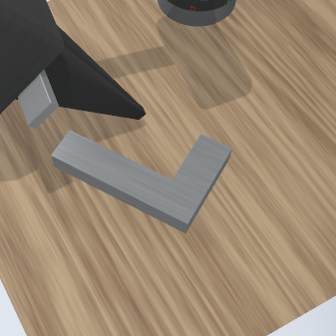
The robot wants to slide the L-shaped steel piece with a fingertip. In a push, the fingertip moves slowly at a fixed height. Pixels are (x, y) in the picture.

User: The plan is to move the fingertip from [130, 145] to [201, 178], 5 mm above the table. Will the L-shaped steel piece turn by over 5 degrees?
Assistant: Yes
